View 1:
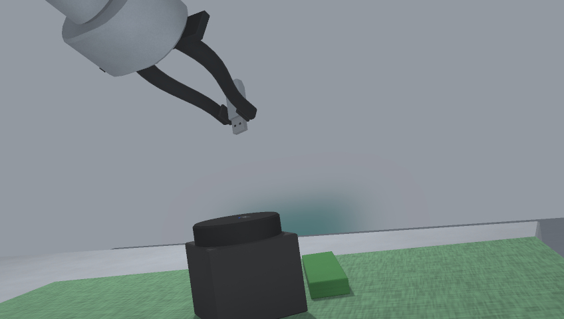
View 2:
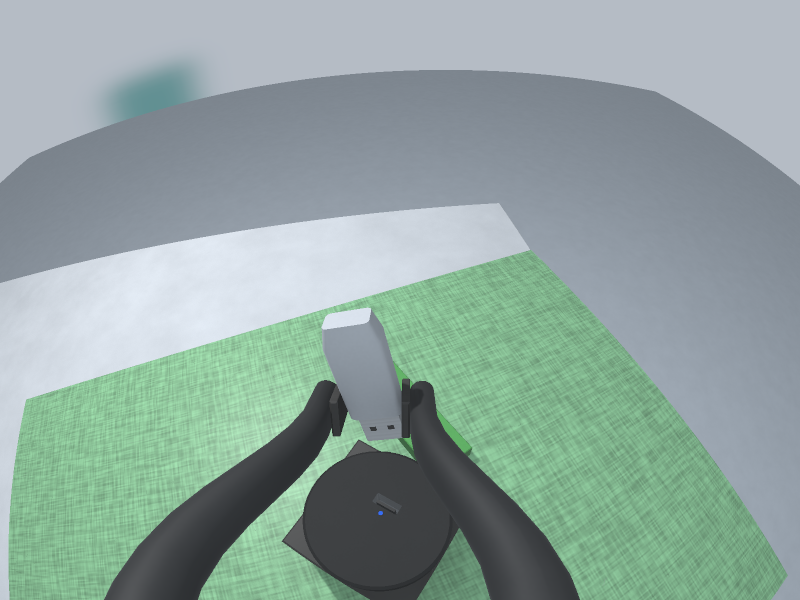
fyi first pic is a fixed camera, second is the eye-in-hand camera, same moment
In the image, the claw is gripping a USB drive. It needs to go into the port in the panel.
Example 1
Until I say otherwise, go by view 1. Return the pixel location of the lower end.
(240, 132)
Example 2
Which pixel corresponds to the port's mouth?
(245, 216)
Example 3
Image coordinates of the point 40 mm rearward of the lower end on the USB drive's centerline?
(234, 86)
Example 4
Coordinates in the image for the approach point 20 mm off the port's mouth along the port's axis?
(242, 191)
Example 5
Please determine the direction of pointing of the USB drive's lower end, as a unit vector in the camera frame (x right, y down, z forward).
[0.14, 0.94, -0.31]
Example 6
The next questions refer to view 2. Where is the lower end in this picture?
(387, 434)
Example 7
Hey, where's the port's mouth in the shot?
(387, 503)
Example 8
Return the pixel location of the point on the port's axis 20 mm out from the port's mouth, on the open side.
(384, 491)
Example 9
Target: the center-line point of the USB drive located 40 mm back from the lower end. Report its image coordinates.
(350, 329)
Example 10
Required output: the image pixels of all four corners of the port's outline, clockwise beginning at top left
(378, 492), (402, 505), (396, 515), (372, 501)
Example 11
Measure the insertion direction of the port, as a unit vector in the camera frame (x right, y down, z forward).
[0.02, 0.71, 0.70]
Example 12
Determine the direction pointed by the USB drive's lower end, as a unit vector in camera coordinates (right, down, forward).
[0.21, 0.85, 0.49]
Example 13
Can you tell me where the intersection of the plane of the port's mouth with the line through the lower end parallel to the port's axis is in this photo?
(393, 495)
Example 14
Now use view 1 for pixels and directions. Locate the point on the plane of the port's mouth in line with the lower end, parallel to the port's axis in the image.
(251, 215)
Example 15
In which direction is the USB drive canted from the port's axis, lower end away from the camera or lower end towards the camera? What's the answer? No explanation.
Towards
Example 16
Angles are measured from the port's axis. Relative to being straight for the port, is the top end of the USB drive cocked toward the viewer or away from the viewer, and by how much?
Away from the viewer, 18°
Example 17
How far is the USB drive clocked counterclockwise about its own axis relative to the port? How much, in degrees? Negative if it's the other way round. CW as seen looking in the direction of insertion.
+30
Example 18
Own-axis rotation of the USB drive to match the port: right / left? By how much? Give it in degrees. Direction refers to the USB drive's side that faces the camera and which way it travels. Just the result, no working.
Left, 30°
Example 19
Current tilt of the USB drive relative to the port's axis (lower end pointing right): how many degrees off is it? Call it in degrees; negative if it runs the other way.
-1
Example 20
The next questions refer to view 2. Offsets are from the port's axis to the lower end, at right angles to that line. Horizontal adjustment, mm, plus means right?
-3.5 mm
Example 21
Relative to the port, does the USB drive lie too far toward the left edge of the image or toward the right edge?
It lies too far toward the right edge.
